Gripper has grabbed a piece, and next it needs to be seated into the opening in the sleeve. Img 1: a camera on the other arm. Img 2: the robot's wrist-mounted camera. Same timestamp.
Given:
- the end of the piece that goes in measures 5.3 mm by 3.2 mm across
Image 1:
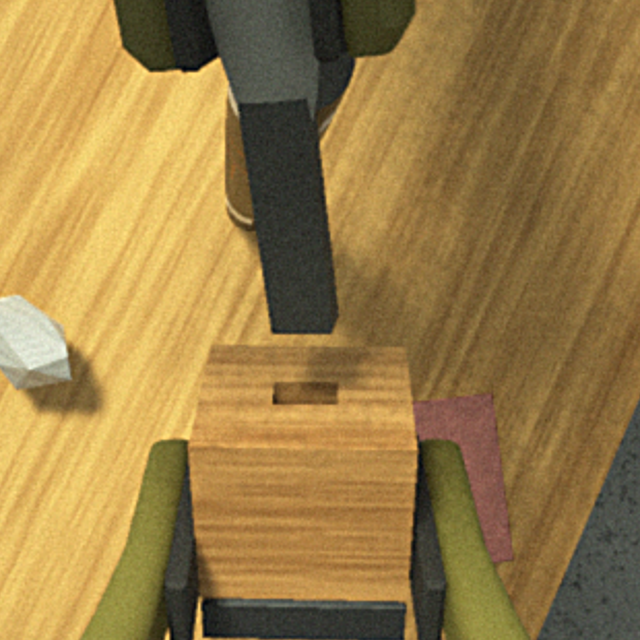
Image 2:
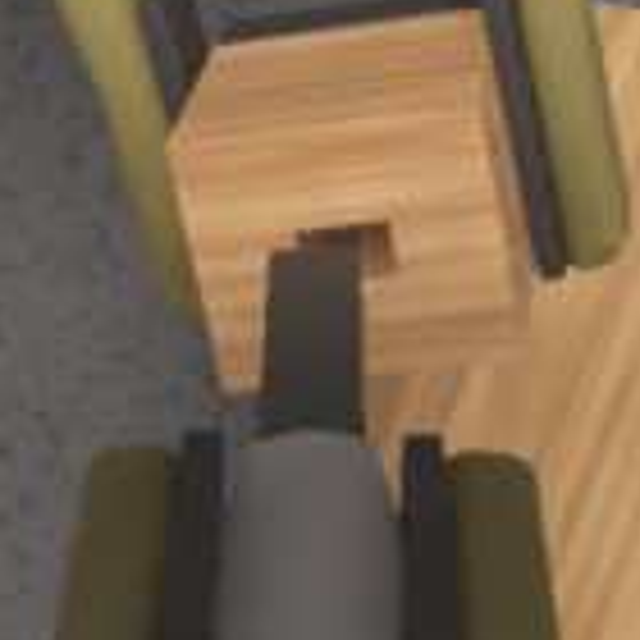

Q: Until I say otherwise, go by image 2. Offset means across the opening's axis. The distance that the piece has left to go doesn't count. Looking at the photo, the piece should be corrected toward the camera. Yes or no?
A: No
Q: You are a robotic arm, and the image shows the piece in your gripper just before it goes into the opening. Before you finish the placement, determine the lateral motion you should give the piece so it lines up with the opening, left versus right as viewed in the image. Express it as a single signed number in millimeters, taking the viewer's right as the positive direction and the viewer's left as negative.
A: +1.5 mm
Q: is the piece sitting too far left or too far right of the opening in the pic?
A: too far left
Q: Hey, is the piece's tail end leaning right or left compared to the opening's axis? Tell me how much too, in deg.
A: Right, 8°
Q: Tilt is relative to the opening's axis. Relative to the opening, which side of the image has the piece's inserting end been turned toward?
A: Left
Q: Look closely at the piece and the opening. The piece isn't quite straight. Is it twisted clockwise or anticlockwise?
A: clockwise
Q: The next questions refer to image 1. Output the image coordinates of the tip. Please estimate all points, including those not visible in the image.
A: (305, 326)
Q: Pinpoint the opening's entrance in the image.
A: (305, 393)
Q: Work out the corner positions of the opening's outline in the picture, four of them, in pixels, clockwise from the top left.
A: (274, 381), (337, 382), (337, 405), (272, 404)
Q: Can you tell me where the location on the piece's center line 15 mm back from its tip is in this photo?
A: (283, 155)
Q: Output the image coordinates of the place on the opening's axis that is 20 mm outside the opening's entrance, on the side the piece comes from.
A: (305, 189)
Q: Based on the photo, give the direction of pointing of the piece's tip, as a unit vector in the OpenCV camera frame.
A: [0.12, 0.88, 0.46]
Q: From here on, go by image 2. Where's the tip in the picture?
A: (315, 272)
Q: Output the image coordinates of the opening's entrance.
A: (346, 253)
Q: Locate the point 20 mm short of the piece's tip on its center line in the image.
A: (312, 461)
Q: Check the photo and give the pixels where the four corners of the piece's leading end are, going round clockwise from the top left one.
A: (269, 249), (361, 247), (362, 295), (271, 296)
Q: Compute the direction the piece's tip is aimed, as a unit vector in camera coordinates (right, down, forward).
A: [0.01, -0.48, 0.88]
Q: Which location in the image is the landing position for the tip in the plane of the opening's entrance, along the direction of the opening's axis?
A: (335, 209)
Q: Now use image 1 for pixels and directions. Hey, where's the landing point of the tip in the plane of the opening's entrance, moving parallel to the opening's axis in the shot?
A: (305, 411)
